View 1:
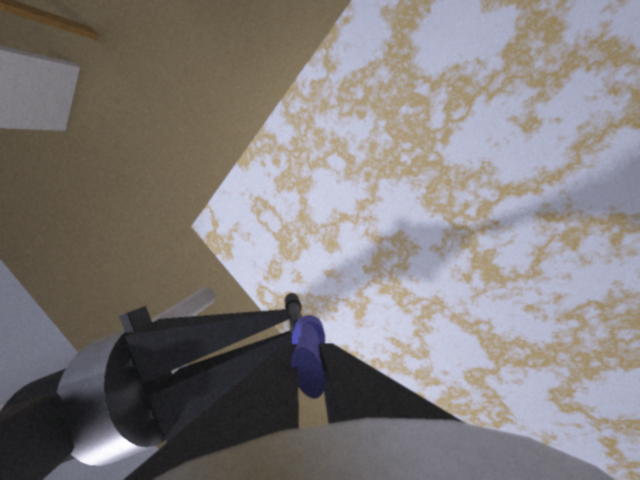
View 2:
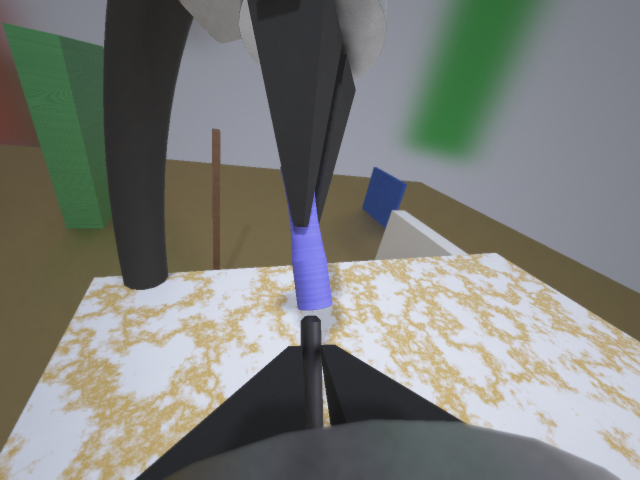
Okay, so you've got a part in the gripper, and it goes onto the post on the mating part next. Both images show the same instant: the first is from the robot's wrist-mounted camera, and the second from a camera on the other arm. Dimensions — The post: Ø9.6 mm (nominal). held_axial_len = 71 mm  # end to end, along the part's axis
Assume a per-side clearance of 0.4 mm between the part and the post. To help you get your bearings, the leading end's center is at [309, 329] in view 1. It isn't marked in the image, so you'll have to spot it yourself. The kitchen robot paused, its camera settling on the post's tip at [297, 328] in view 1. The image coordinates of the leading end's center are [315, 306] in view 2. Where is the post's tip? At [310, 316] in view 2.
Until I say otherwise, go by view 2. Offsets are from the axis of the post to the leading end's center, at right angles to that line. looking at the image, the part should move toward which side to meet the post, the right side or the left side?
the left side

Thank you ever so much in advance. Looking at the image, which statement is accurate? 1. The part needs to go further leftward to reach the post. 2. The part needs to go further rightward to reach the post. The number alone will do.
1
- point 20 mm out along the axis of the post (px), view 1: [300, 338]
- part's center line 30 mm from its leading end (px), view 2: [307, 245]
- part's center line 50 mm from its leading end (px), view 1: [308, 354]
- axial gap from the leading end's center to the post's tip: 4 mm

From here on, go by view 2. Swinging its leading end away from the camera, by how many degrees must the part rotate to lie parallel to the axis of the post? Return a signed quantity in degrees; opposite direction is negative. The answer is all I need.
-4

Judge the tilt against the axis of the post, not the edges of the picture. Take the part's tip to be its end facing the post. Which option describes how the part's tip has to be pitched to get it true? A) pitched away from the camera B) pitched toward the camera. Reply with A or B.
B
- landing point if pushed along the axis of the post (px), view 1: [308, 327]
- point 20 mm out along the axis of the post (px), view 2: [309, 272]

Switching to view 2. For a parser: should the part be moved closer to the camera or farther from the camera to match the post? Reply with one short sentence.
It should be moved closer to the camera.

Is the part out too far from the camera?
Yes
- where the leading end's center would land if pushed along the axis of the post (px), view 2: [315, 314]

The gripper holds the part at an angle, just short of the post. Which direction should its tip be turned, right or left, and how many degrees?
Left, 6 degrees

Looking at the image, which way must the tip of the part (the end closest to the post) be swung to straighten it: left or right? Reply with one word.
left
